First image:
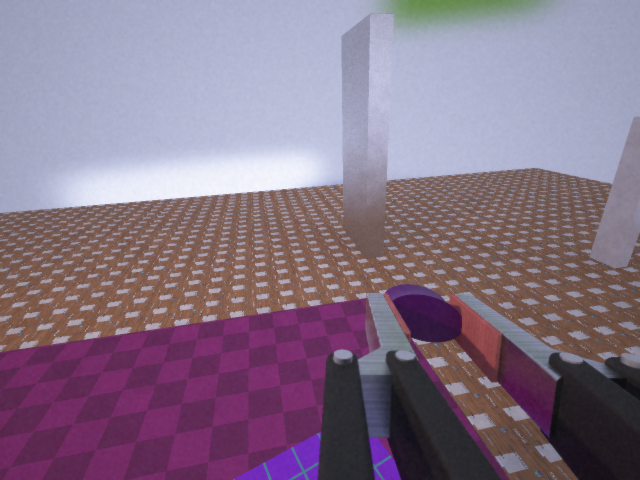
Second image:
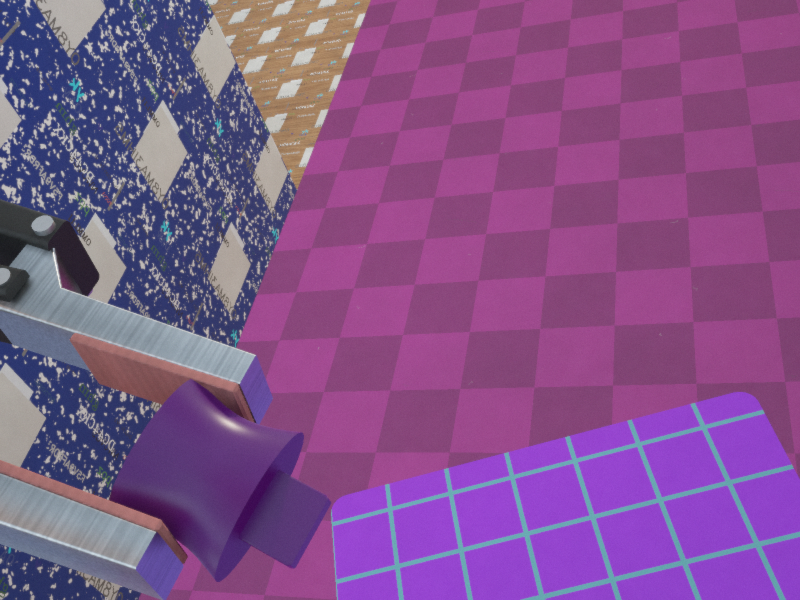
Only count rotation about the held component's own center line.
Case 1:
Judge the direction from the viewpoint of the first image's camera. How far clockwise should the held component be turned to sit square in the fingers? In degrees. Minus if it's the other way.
-12

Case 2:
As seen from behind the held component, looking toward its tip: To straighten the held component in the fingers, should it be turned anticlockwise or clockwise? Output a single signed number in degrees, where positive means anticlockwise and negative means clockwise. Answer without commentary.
12

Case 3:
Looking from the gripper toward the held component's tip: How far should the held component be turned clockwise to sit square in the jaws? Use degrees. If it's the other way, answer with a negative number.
-12

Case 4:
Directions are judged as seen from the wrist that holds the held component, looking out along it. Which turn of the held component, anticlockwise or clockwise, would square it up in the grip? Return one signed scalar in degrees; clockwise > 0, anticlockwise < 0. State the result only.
-12
